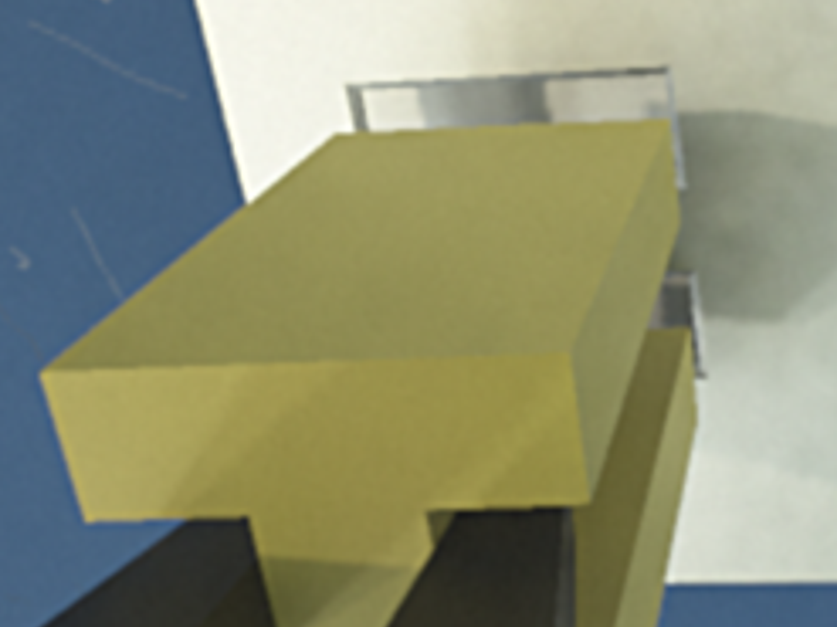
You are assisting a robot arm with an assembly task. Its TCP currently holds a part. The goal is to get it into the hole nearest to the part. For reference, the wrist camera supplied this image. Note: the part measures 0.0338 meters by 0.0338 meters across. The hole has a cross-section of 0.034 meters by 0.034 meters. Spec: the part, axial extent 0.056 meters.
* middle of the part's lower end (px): [525, 282]
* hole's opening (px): [532, 235]
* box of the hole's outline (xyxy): [356, 78, 697, 377]
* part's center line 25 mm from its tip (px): [466, 386]
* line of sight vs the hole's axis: 26°
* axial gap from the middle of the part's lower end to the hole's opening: 9.7 mm
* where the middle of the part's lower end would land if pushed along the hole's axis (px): [551, 250]
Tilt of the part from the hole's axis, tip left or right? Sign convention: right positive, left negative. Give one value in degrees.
-5
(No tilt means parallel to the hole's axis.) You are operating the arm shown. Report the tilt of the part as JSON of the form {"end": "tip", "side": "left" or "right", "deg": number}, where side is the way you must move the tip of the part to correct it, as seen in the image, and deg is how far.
{"end": "tip", "side": "right", "deg": 5}
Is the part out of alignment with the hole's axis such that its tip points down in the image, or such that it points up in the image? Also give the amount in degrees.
1° up
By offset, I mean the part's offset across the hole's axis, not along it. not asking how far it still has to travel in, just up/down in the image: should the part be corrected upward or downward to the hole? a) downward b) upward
b
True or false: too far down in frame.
True
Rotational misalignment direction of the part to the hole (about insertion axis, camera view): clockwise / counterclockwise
clockwise
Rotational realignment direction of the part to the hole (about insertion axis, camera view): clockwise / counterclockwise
counterclockwise
